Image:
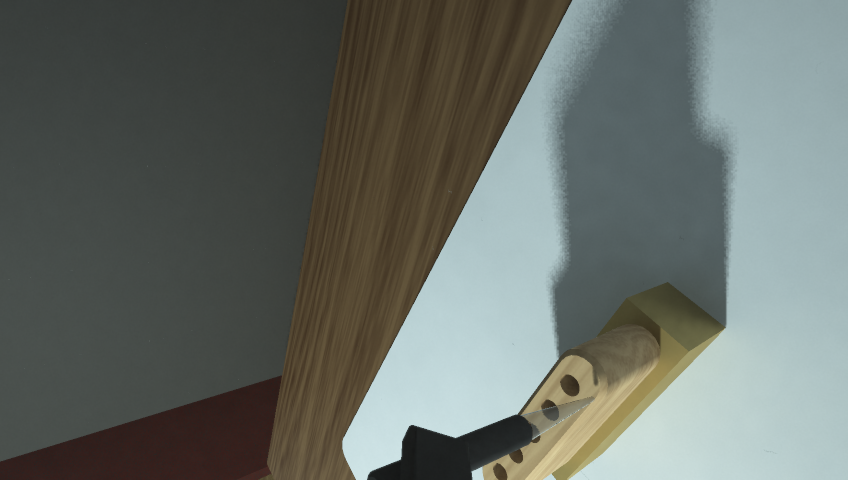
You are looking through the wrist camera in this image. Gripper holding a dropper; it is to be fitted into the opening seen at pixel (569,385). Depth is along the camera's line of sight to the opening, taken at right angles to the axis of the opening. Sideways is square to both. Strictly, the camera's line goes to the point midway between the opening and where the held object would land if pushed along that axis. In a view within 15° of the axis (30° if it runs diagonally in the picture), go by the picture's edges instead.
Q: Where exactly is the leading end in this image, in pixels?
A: (592, 398)
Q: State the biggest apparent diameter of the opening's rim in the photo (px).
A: 24
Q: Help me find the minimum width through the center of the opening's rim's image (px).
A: 17
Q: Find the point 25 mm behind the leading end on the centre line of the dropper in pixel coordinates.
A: (551, 416)
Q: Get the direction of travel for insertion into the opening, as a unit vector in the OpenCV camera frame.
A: [0.77, -0.11, 0.63]
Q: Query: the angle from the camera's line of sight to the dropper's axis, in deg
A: 33
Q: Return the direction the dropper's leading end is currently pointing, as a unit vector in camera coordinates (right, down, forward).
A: [0.75, 0.00, 0.66]
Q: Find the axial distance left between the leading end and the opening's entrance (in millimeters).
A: 2
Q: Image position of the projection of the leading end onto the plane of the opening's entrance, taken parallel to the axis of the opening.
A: (596, 396)
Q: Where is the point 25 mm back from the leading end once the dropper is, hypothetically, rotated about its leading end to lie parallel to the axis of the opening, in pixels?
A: (550, 424)
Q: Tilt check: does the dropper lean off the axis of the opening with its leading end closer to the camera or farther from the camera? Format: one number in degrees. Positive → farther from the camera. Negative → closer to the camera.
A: 5
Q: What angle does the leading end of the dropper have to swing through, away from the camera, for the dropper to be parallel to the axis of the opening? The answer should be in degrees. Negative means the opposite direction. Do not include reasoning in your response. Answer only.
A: -5
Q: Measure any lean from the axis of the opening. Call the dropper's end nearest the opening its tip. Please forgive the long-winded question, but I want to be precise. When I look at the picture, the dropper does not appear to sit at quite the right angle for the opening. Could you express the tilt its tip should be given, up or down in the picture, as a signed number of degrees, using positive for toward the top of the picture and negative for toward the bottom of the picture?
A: +4°
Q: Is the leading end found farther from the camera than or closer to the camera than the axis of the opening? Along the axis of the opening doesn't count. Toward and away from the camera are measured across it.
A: Closer
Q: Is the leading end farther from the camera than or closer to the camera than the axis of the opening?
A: Closer
